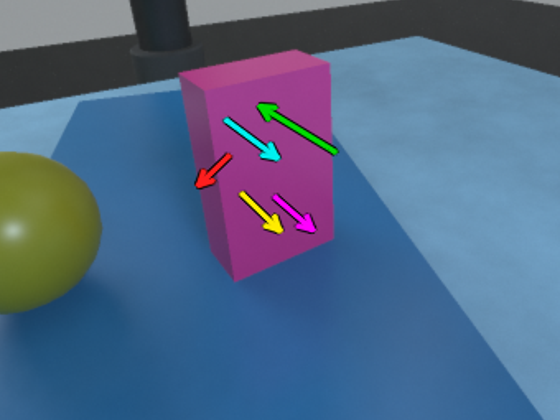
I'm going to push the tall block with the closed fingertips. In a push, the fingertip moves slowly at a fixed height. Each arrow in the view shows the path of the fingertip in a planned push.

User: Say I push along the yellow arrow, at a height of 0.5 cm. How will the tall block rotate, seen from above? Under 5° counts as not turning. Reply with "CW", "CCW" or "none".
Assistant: CW
